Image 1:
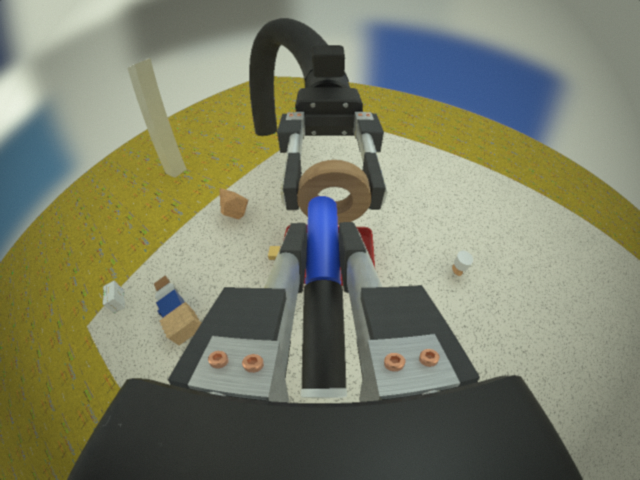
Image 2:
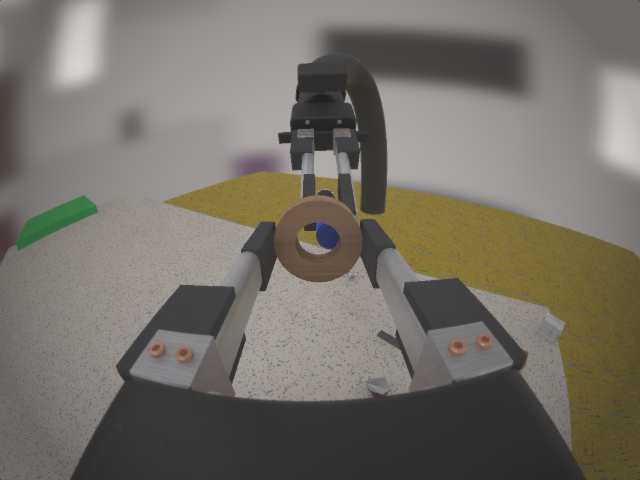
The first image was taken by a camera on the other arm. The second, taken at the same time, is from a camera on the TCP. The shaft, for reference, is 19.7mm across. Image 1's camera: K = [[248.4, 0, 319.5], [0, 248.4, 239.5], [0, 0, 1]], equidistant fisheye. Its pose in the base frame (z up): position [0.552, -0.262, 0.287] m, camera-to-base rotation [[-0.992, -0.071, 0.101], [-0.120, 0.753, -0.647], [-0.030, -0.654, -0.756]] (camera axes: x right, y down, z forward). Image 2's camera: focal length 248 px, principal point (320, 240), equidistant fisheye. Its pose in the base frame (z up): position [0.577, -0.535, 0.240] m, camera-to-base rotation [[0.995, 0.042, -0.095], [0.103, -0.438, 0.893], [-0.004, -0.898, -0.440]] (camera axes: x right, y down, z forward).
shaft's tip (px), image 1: (322, 203)
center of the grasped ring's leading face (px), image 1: (334, 201)
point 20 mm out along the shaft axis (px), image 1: (322, 184)
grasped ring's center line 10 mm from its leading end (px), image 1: (334, 191)
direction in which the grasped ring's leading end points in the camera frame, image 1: [-0.02, 0.80, -0.60]
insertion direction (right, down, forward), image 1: [0.00, 0.81, -0.58]
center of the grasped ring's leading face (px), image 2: (318, 235)
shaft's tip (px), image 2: (331, 236)
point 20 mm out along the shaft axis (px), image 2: (333, 249)
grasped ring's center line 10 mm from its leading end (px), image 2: (318, 241)
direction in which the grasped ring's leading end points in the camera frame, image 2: [0.01, -0.38, 0.93]
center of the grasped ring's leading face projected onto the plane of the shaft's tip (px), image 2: (318, 234)
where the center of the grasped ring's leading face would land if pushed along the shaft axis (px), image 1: (334, 202)
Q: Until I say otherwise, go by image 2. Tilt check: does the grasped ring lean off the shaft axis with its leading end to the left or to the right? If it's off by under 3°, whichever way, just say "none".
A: none
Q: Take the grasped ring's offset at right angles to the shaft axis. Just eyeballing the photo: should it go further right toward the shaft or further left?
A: It should go further right.
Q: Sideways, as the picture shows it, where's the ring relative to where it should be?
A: Too far left
